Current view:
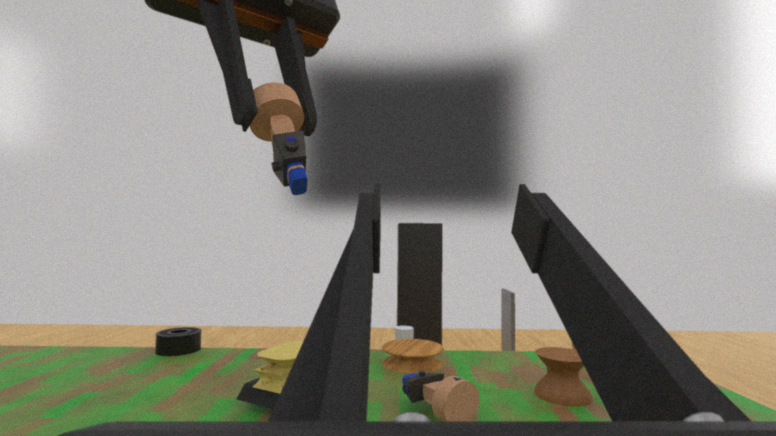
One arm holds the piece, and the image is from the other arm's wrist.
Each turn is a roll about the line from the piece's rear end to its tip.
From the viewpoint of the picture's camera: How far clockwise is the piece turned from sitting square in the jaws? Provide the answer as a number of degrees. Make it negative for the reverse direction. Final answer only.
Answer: -24

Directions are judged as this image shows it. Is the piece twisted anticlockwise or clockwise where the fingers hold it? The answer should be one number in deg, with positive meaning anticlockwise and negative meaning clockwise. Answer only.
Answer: 24
